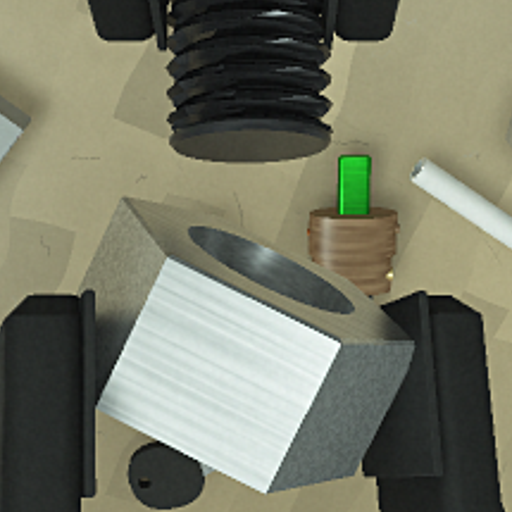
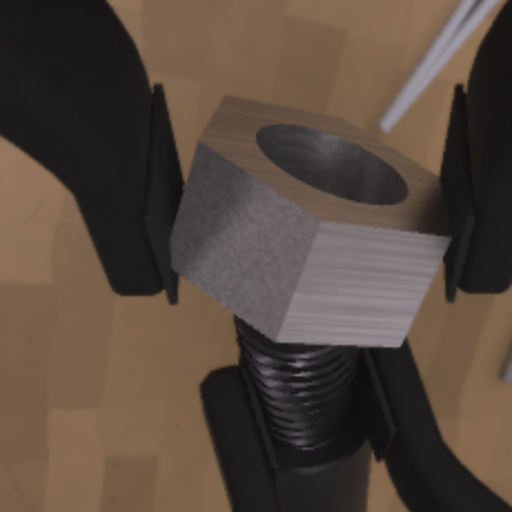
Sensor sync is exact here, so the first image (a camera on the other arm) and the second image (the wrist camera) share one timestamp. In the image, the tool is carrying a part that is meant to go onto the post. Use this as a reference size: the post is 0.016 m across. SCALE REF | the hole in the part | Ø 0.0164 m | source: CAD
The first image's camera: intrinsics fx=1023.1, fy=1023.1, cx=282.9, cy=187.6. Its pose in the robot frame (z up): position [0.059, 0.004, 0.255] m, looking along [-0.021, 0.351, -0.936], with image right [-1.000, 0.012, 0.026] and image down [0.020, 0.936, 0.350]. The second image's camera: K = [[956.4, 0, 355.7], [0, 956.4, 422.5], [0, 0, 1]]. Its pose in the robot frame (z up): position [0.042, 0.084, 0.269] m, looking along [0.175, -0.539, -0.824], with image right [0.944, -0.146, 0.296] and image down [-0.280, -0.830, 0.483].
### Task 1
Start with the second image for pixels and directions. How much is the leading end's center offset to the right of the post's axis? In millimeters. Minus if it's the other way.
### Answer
-0.5

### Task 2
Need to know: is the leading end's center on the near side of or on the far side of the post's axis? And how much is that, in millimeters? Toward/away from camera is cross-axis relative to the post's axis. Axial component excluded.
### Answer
4.7 mm to the near side

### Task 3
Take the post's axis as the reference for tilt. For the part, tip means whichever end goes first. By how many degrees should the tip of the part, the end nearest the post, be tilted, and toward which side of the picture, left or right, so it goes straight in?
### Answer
21° to the right

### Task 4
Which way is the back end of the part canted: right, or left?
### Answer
It's canted right.

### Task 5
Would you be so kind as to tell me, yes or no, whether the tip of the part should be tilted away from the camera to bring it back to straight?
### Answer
Yes

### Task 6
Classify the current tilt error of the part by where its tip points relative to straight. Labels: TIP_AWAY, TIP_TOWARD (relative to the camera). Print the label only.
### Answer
TIP_TOWARD
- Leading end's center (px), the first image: x=271, y=268
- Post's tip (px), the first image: x=250, y=147
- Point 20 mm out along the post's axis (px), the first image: x=254, y=361
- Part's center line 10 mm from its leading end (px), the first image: x=223, y=366
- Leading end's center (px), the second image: x=291, y=276
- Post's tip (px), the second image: x=296, y=303
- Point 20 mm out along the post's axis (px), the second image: x=291, y=192
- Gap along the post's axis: 11.9 mm
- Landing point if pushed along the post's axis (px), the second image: x=294, y=336
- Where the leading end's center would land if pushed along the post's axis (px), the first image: x=268, y=136

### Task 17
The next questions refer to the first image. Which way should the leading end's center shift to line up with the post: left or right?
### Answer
Left

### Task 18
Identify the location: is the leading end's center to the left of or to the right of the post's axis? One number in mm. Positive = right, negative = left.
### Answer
1.7
